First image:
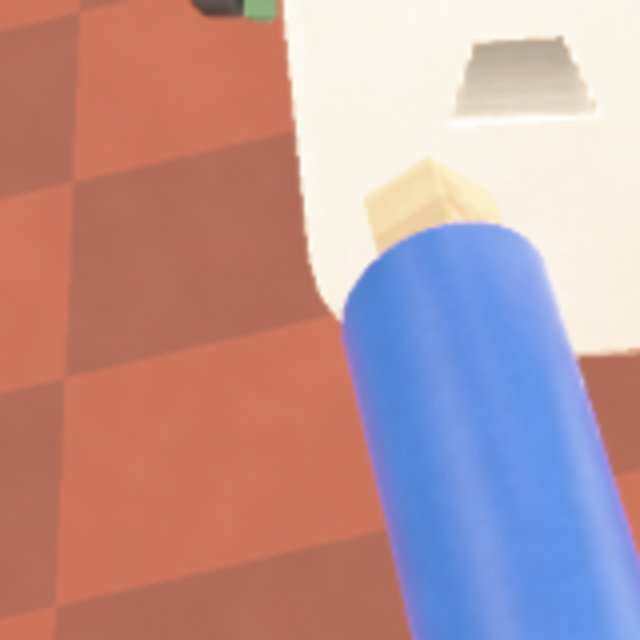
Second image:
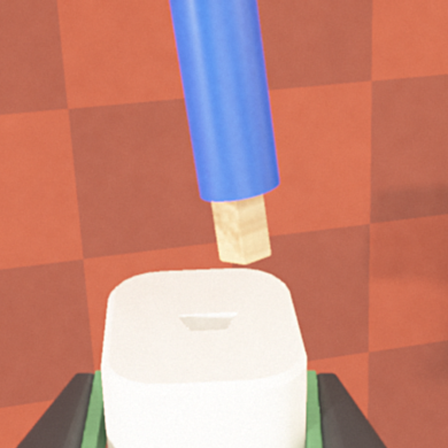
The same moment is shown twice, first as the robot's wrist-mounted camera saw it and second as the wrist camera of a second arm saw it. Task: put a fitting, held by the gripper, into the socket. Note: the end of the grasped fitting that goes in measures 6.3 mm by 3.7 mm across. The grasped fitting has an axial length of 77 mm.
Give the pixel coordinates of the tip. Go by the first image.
(416, 200)

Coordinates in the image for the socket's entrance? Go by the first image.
(521, 80)

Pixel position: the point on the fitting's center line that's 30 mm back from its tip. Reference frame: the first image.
(524, 594)

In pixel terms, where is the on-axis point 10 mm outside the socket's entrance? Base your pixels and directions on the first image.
(531, 185)

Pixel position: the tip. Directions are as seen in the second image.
(249, 256)

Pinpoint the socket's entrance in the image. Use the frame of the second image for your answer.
(207, 322)

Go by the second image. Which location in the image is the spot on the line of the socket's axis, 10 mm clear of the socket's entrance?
(205, 247)

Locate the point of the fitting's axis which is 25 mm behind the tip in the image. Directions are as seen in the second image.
(220, 53)

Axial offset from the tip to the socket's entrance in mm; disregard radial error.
7.9 mm

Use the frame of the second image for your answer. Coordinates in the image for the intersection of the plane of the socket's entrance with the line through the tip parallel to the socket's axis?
(250, 314)

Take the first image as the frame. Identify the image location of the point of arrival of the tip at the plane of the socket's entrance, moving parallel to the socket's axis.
(412, 118)

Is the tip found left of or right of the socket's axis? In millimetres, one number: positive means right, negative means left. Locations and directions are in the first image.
-5.5

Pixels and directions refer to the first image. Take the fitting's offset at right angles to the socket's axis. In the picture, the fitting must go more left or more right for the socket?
More right

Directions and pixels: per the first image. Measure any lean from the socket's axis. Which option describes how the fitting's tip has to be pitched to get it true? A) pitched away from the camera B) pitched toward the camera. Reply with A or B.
A

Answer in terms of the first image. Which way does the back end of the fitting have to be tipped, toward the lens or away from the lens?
Toward the lens

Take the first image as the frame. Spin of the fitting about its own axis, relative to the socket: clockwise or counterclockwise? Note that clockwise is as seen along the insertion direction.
counterclockwise

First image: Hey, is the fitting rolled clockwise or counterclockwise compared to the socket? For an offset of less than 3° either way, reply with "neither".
counterclockwise

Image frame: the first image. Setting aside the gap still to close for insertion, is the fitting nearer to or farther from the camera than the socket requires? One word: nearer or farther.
farther

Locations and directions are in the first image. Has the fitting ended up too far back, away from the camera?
Yes

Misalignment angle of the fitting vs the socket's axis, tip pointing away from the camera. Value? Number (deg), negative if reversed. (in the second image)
-2

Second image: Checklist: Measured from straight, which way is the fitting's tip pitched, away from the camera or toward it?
The tip is pitched 2° toward the camera.
